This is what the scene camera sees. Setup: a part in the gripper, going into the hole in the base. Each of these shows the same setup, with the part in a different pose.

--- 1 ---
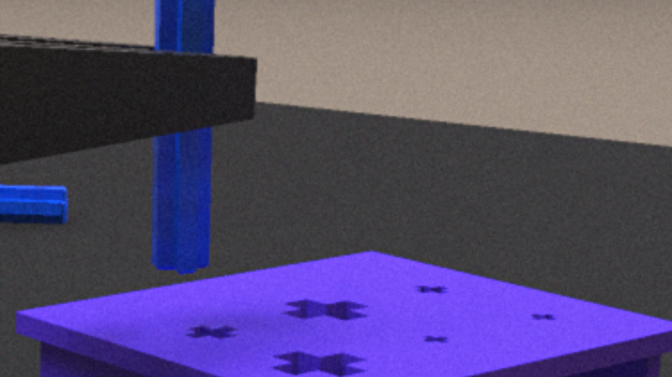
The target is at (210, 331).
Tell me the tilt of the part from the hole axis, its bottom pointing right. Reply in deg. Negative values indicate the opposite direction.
-0.2
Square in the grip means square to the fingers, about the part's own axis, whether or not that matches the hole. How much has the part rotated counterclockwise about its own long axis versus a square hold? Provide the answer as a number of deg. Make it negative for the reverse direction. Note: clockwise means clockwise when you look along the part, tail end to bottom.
-25.3
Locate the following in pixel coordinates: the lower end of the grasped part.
(180, 267)
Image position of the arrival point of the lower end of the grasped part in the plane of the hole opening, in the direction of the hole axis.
(179, 322)
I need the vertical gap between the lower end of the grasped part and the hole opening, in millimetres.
8.7

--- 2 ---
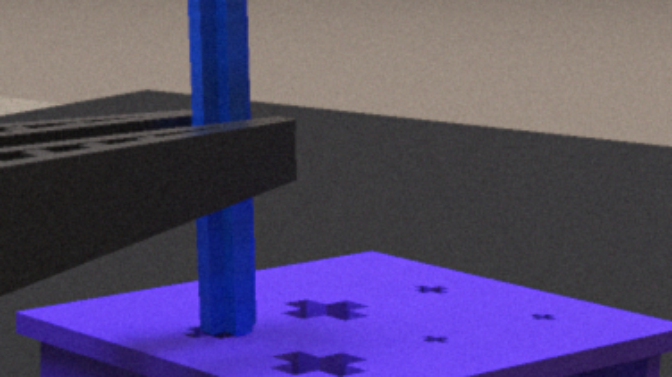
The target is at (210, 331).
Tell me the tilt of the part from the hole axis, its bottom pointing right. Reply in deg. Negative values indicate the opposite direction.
3.0
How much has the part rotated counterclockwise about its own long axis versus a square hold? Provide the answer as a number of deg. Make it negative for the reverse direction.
-6.0
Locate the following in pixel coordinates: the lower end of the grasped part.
(228, 330)
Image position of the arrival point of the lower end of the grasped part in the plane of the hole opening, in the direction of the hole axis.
(228, 333)
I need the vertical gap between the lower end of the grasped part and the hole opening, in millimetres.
0.5

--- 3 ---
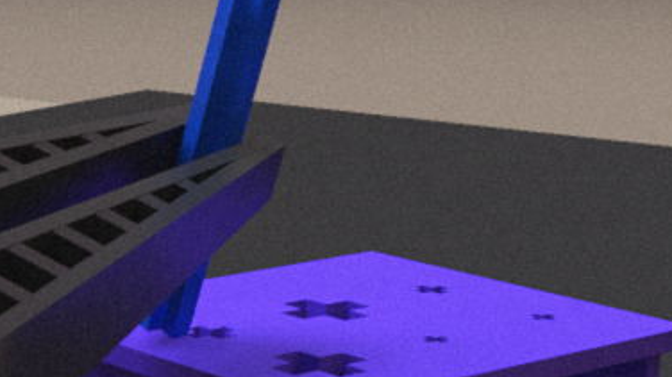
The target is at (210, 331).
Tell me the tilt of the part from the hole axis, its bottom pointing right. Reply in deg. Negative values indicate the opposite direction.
-12.6
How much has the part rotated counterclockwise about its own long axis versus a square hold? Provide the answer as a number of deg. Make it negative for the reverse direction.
-21.7
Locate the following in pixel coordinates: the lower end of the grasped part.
(162, 325)
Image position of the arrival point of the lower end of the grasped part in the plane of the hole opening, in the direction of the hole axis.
(162, 339)
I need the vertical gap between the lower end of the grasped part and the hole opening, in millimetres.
2.1
